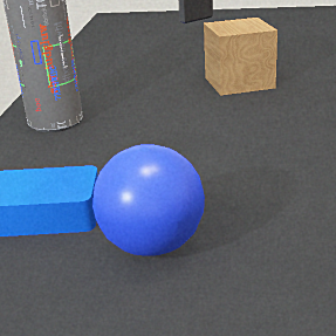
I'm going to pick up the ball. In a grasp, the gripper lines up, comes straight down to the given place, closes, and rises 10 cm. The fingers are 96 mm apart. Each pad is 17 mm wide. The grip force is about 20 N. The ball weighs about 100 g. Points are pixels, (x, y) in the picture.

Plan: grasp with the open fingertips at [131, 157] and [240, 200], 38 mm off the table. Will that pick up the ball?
No.
